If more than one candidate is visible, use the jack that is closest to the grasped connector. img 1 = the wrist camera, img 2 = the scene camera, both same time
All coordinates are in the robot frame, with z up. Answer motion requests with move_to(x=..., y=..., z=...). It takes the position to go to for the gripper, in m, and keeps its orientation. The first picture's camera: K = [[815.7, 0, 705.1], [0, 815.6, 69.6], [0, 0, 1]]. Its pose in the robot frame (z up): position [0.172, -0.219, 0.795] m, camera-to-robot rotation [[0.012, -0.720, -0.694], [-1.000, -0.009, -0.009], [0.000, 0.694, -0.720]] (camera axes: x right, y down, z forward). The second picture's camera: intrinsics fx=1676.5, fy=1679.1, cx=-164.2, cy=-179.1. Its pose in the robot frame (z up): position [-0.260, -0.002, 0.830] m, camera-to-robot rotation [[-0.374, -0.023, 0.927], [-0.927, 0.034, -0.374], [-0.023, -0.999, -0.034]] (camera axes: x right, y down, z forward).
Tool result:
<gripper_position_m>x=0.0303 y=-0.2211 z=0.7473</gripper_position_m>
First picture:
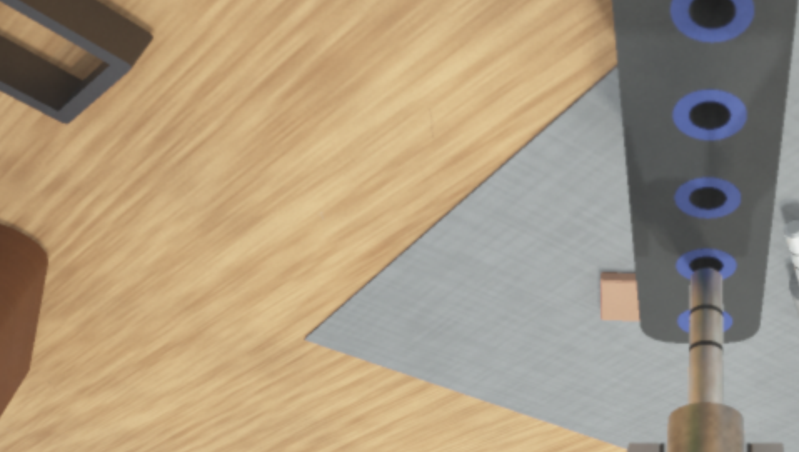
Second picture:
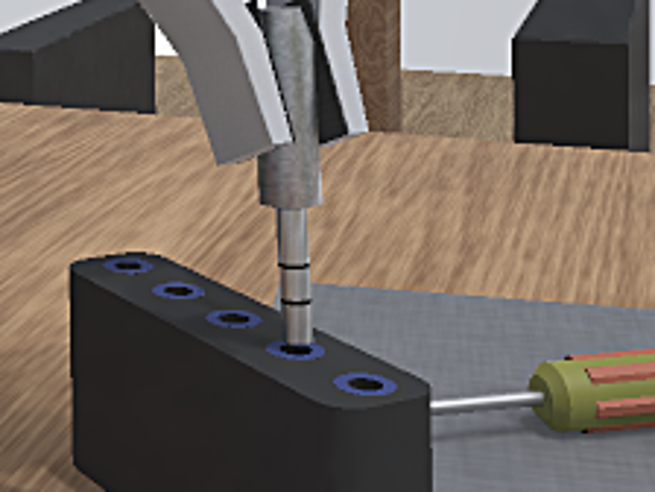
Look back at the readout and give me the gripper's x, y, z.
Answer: x=0.0303 y=-0.2211 z=0.7473
